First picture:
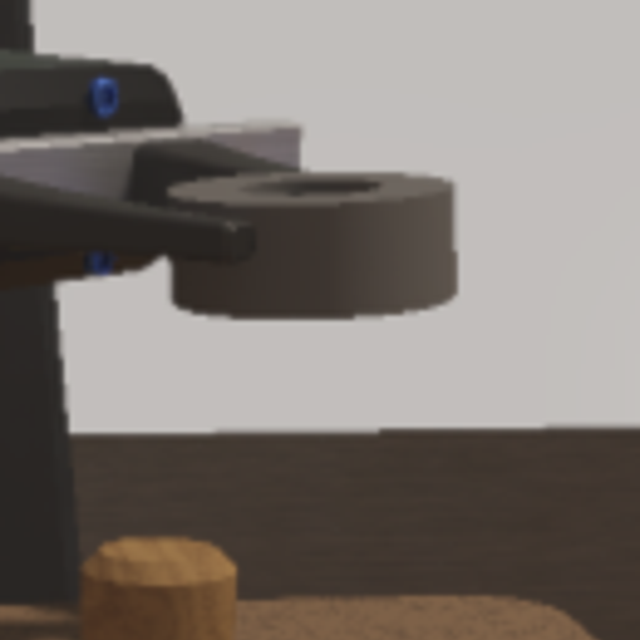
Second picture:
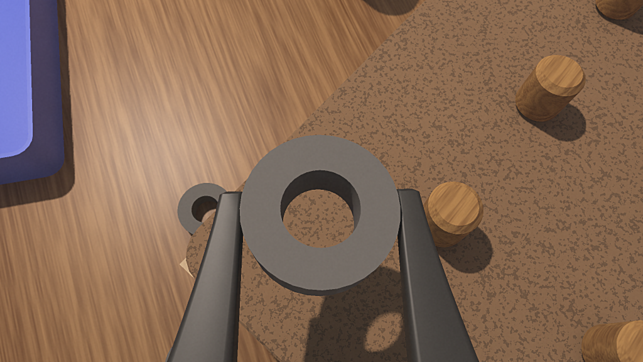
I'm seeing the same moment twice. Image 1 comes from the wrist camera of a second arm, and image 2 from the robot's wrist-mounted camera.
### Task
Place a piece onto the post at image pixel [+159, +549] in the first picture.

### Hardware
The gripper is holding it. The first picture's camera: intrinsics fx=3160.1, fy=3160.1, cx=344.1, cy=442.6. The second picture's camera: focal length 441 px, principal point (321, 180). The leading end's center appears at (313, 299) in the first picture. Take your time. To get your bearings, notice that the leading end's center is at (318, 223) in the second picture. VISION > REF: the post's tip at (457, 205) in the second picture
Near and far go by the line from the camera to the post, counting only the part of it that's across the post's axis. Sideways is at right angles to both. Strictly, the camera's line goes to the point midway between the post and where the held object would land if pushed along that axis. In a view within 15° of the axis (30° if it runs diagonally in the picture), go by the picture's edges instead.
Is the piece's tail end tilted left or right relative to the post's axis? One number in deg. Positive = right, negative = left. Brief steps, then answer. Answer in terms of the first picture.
Leading end at (313, 299)
10 mm back along its center line: (311, 213)
If it were straight, that would be at (315, 213)
The difference has a component of 4.2 px left
At about 8.61 px/mm, that's 4.2 / 8.61 = 0.5 mm
Its tail end leans asin(0.5 / 10) = 3° that way, so its leading end points right
Answer: -3
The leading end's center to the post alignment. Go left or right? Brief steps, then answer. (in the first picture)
Leading end at (313, 299), post at (159, 549)
Gap along the axis ≈ 22.0 mm
Pushed straight on, it lands at (309, 484)
Its miss has a component of 148.8 px right
Scale that way ≈ 8.95 px/mm
Offset = 148.8 / 8.95 = 16.6 mm
Answer: left
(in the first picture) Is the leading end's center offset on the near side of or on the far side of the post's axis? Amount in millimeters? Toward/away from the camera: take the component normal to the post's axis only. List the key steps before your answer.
The first picture: leading end at (313, 299), post at (159, 549)
The second picture: leading end at (318, 223), post at (457, 205)
Let g be the gap along the axis, d the offset away from the first picture's camera, and s the offset to the right in the first picture
s ≈ 16.6 mm
In the first picture it looks 29.5 mm out along the axis: 0.98 g + 0.21 d - 0.01 s = 29.5
In the second picture it looks -24.2 mm out along the axis: 0.42 g - 0.9 d + 0.1 s = -24.2
Solving: g = 21.9 mm, d = 39.0 mm
Answer: 39.0 mm to the far side
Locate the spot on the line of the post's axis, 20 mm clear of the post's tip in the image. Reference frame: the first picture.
(161, 362)
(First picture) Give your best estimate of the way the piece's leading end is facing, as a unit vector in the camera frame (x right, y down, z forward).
[0.02, 0.98, 0.19]
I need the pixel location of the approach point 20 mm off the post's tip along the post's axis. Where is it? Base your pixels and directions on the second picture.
(480, 180)
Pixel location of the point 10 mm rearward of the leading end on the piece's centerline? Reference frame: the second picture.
(320, 211)
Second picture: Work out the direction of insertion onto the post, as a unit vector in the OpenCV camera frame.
[0.00, 0.36, 0.93]
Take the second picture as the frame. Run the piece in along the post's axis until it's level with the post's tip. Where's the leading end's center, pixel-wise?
(319, 244)
